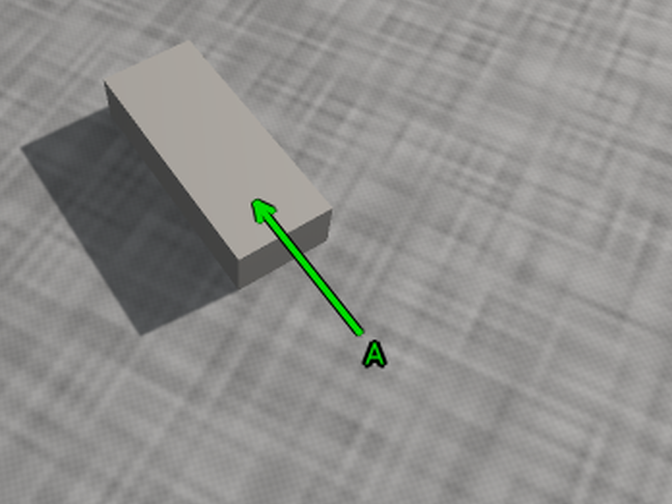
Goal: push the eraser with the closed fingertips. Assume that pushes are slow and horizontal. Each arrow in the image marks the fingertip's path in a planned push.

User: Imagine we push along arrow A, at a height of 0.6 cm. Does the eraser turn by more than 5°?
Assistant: No
